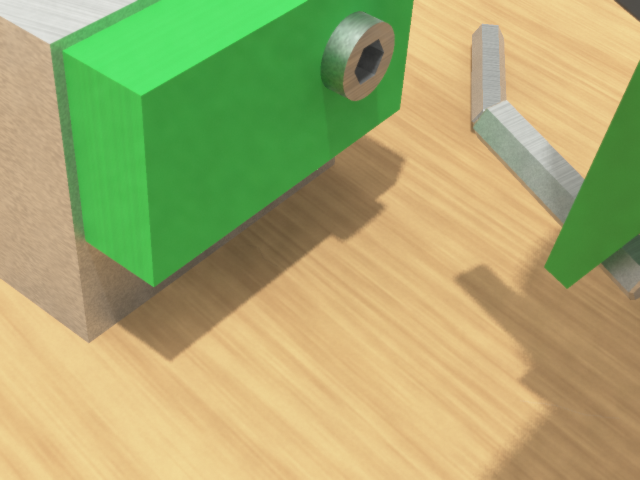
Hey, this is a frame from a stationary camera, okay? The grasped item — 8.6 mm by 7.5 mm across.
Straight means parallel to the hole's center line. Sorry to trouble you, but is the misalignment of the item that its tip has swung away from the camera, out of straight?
Yes
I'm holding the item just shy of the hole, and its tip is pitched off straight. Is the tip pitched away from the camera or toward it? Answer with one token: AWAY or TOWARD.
AWAY
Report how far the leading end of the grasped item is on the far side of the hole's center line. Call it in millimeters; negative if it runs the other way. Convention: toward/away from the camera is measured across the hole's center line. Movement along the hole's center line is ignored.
3.6
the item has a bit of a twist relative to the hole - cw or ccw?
ccw
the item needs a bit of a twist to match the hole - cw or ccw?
cw
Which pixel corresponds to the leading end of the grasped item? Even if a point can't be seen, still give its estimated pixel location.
(490, 117)
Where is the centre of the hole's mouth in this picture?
(369, 62)
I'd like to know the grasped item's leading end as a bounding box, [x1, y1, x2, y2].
[474, 101, 506, 132]
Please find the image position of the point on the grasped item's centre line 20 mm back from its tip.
(565, 195)
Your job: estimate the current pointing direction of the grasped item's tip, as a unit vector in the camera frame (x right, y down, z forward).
[-0.55, -0.70, 0.46]
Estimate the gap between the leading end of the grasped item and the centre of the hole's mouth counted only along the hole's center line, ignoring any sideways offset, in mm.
24.3 mm
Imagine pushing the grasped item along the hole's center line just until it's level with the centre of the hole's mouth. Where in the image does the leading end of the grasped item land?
(378, 63)
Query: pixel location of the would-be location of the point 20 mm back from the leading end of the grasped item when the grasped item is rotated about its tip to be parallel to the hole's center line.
(591, 166)
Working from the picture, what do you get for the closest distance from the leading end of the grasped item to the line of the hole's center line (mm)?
3.6 mm
